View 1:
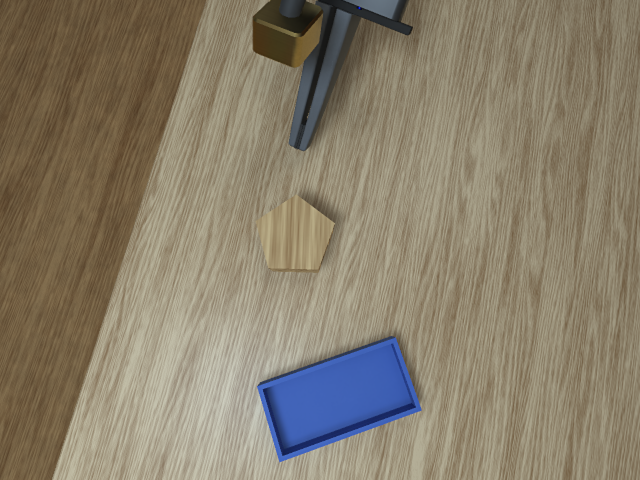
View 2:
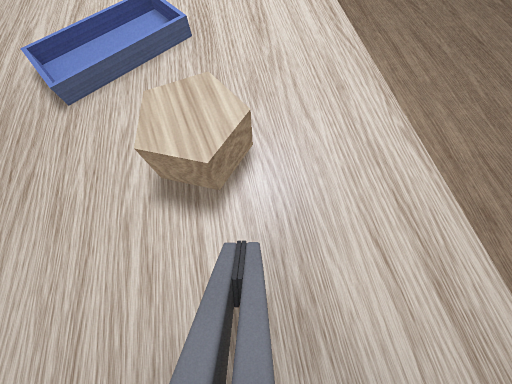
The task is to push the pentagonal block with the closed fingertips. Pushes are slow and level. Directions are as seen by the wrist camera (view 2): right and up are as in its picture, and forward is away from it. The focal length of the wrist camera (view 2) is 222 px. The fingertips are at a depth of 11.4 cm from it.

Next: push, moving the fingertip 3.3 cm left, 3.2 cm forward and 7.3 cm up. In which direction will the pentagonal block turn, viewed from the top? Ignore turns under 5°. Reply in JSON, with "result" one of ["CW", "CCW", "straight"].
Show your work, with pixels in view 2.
The push goes from (242, 253) to (195, 129).
In view 2, it goes mostly up.
The center of mass is at (197, 133). Projected to the push's height, it's at (193, 125).
The push's line passes through the center of mass.
Pushing up, through the center of mass, slides it with almost no turn.
Answer: {"result": "straight"}

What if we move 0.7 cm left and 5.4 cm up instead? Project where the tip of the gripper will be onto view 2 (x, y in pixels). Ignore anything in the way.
(228, 148)

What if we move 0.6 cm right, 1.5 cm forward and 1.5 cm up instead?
(254, 221)

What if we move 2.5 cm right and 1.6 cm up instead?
(290, 221)

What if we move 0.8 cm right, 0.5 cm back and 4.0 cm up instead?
(258, 174)
